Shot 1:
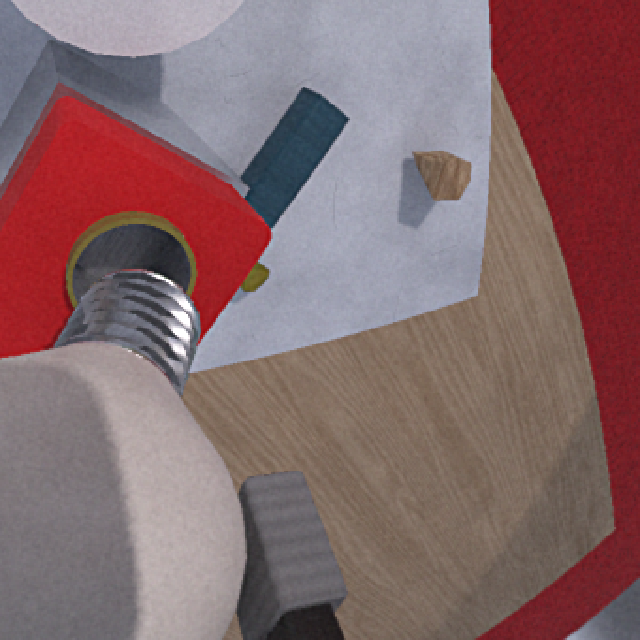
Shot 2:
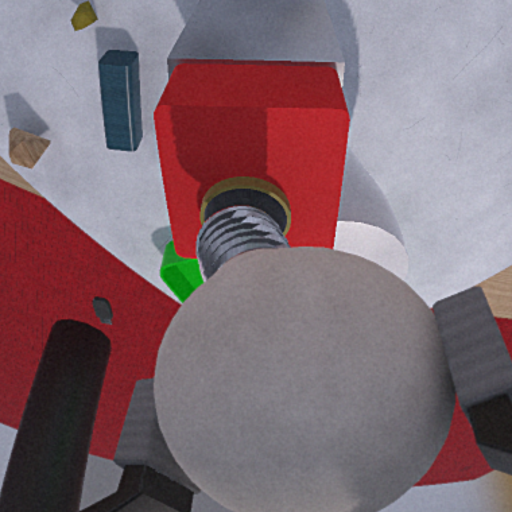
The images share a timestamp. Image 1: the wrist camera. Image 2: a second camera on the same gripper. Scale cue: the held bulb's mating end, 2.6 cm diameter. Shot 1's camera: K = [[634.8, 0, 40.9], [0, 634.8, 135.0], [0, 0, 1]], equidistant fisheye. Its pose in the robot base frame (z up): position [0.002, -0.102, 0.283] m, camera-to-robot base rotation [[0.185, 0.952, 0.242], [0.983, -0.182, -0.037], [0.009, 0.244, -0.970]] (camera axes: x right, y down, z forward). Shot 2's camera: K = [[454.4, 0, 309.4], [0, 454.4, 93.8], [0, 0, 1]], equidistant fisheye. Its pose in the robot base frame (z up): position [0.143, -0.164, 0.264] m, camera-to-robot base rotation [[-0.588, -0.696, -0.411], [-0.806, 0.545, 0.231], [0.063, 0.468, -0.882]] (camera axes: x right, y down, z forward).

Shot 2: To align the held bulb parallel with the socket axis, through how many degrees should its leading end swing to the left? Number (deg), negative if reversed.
-14.4
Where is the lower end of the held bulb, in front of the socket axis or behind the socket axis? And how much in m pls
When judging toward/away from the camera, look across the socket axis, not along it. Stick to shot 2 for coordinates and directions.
0.0025 m in front
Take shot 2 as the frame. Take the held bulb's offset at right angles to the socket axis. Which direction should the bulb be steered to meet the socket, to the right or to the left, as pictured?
It should be steered to the right.
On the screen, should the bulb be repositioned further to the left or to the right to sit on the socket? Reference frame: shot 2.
It should be repositioned further to the right.
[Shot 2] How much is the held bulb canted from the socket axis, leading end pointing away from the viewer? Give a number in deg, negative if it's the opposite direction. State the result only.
17.1
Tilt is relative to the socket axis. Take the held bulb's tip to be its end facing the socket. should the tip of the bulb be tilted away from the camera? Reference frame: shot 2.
no
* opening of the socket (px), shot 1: x=132, y=279
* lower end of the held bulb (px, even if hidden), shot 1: x=140, y=318
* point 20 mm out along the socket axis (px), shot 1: x=146, y=325
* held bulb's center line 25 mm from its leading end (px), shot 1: x=107, y=397
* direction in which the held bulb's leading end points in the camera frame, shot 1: [0.36, -0.32, 0.88]
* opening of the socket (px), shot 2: x=245, y=220
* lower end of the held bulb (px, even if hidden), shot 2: x=237, y=241
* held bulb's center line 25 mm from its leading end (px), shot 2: x=258, y=290
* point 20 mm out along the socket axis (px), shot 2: x=242, y=267
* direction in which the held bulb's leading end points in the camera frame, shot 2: [-0.35, -0.21, 0.92]
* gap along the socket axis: 0.0121 m
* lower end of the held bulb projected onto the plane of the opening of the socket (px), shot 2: x=239, y=214
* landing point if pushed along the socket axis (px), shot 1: x=132, y=291
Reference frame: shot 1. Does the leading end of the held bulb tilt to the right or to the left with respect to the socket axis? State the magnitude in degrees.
22.2° right
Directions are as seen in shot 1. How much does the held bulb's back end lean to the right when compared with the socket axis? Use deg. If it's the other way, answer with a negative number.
-22.2
